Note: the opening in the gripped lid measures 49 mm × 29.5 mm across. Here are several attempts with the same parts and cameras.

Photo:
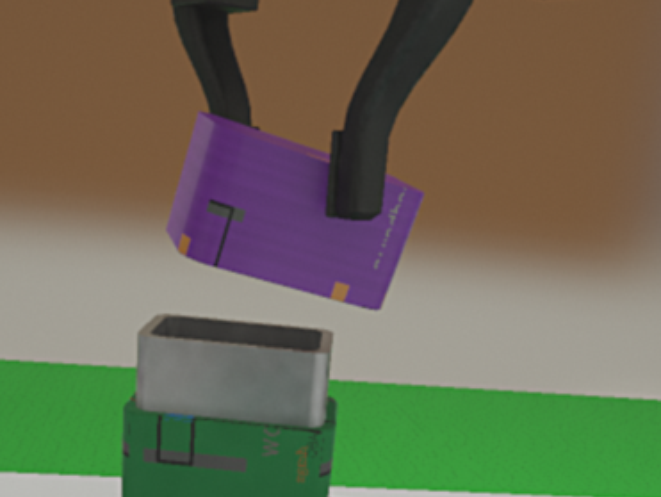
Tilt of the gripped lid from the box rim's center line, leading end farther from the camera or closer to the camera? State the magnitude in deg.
farther, 2°
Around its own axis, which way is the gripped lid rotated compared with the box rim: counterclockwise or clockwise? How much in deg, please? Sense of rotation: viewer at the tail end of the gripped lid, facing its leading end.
counterclockwise, 19°
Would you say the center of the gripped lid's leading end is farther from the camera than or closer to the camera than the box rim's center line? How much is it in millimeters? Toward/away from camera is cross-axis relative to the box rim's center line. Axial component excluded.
farther, 0.7 mm
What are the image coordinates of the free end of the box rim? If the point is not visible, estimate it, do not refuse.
(239, 332)
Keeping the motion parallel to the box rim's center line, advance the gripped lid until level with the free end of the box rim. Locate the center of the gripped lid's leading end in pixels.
(268, 334)

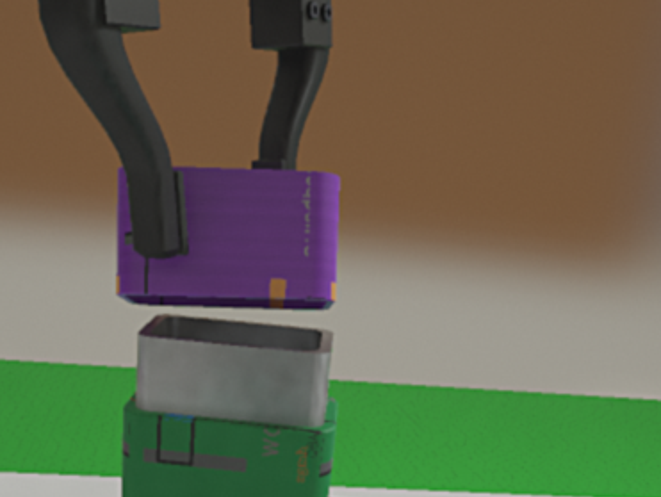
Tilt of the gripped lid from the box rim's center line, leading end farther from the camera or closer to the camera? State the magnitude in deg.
closer, 16°
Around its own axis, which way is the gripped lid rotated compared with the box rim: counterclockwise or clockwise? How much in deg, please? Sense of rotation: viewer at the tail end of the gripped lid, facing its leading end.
counterclockwise, 5°
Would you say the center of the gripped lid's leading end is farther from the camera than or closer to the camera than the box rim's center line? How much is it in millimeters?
farther, 0.4 mm
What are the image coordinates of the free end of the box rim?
(239, 332)
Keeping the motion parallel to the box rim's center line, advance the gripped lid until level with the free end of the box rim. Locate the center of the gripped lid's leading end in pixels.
(226, 331)

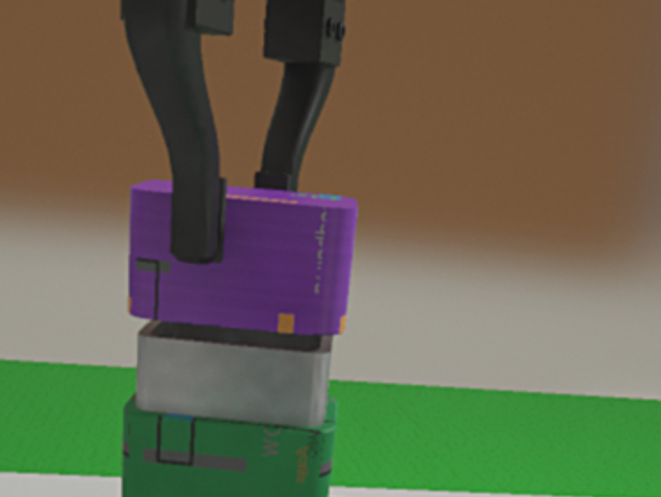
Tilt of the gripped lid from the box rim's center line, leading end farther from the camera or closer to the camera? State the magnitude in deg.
0°
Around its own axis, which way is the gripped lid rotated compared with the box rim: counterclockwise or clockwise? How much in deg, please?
counterclockwise, 1°
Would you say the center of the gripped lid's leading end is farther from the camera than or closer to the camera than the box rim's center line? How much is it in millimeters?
0.0 mm
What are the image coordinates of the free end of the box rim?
(239, 332)
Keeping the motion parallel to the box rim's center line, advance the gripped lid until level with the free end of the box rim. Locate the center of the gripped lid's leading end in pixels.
(239, 332)

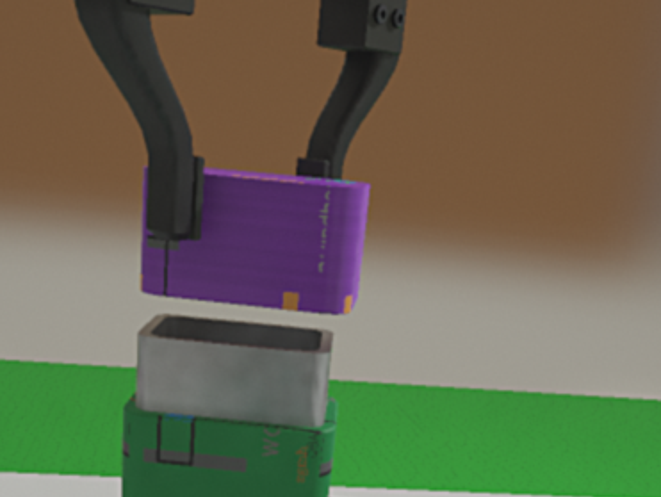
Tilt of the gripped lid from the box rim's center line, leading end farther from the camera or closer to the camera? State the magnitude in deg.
closer, 1°
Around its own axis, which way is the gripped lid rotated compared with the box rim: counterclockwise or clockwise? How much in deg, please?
clockwise, 4°
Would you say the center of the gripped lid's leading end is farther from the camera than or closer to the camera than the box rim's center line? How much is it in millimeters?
farther, 5.6 mm
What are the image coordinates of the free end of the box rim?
(239, 332)
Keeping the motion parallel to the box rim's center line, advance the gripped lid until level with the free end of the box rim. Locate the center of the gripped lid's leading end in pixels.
(250, 328)

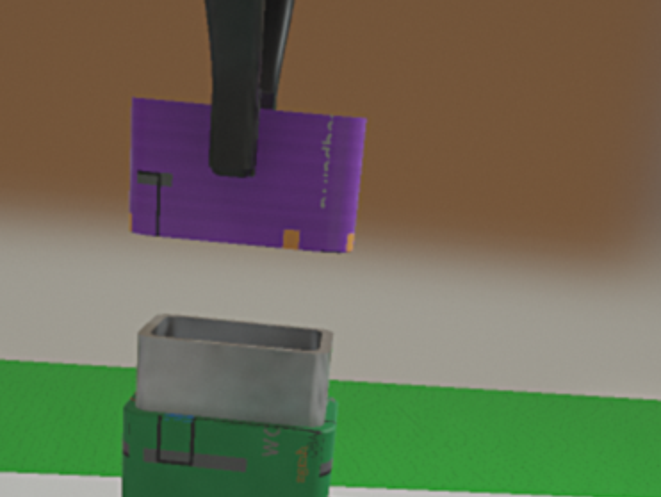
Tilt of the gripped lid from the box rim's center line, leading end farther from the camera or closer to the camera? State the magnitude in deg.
0°
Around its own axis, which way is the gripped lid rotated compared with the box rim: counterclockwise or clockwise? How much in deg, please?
0°
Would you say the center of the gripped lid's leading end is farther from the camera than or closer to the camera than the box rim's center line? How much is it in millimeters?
0.0 mm
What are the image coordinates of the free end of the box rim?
(239, 332)
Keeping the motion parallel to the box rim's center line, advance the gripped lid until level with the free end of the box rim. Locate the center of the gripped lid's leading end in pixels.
(239, 332)

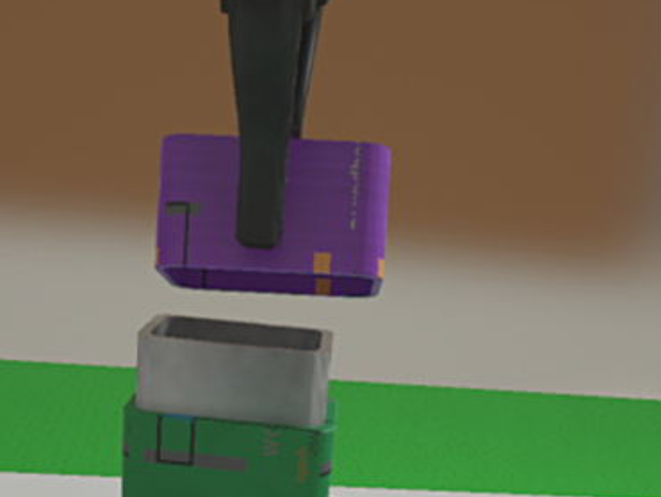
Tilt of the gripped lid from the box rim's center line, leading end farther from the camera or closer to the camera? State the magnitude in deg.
closer, 20°
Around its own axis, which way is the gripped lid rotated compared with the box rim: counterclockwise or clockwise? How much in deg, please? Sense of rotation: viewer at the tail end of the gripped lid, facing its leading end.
0°
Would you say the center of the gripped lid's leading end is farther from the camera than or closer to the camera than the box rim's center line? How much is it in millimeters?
closer, 8.2 mm
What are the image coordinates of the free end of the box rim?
(239, 332)
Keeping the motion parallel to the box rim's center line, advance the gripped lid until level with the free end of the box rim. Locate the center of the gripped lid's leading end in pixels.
(266, 342)

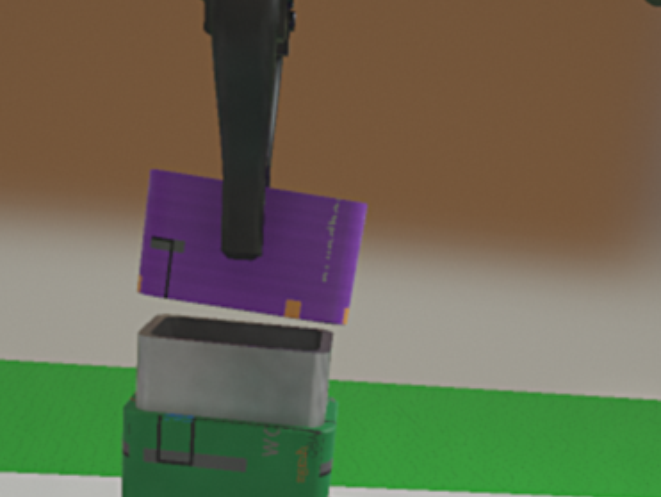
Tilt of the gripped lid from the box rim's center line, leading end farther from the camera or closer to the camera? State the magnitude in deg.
closer, 6°
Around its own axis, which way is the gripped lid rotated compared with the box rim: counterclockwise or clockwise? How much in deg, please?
counterclockwise, 4°
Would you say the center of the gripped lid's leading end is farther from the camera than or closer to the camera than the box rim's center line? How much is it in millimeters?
farther, 7.0 mm
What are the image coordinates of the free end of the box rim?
(239, 332)
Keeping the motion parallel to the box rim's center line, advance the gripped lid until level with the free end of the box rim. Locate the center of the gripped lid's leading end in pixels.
(242, 326)

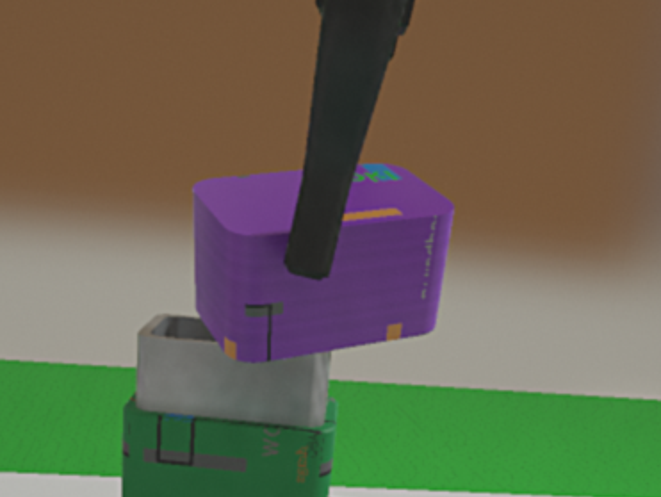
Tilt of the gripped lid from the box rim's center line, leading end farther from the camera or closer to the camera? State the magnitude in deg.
farther, 16°
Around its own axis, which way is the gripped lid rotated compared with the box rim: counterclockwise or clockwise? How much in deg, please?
counterclockwise, 27°
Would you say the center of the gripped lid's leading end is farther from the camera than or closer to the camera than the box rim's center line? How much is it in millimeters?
closer, 12.9 mm
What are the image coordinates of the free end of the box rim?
(239, 332)
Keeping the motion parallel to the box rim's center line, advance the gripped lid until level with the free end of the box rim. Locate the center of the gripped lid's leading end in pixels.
(312, 350)
